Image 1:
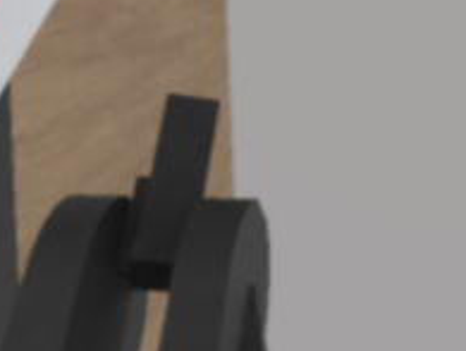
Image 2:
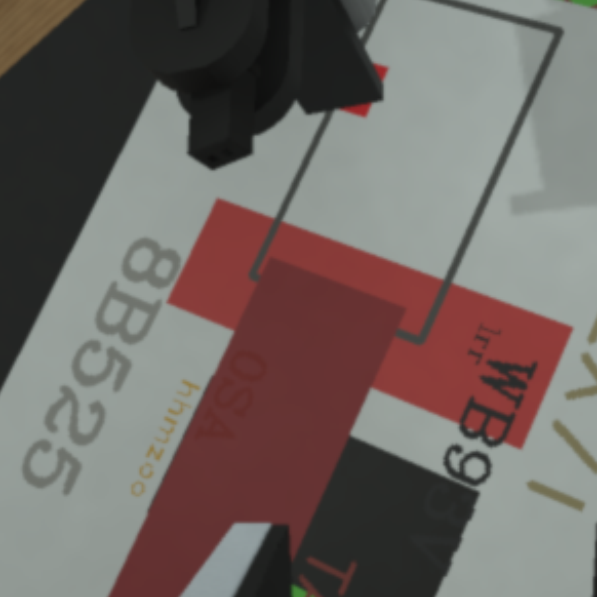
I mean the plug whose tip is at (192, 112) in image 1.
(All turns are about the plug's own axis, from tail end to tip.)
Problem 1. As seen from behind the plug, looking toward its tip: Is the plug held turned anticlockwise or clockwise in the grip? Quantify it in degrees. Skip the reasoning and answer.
Clockwise, 15°

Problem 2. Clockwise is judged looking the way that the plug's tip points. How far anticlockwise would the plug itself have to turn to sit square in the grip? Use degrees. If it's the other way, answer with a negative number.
+15

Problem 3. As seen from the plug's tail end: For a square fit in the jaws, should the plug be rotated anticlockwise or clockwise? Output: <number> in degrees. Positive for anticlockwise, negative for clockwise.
+15

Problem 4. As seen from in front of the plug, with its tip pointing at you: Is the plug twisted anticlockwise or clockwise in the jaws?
Anticlockwise
